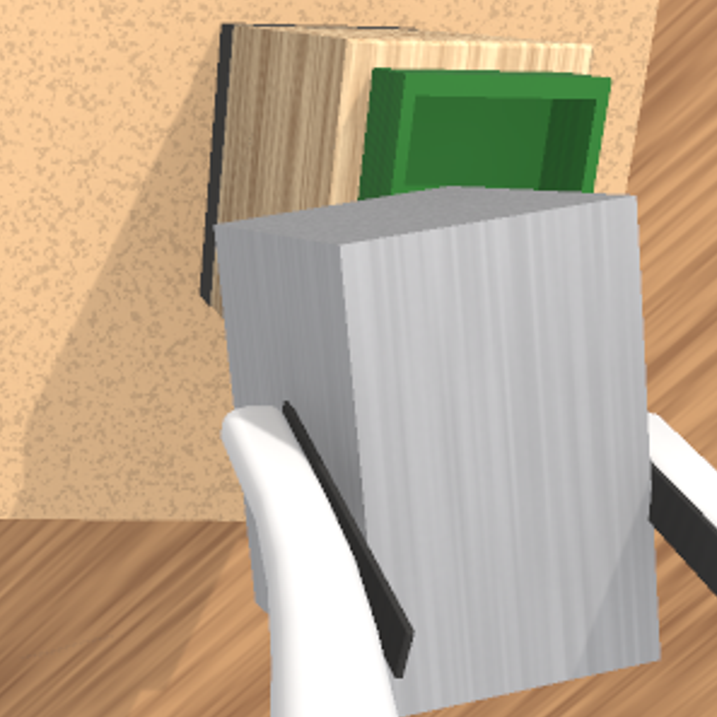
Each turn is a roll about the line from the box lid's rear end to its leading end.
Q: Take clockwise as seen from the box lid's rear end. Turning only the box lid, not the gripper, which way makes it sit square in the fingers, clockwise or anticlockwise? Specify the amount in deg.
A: clockwise, 9.5°

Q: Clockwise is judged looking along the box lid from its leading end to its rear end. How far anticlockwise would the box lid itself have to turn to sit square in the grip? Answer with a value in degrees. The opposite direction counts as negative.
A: +9.5
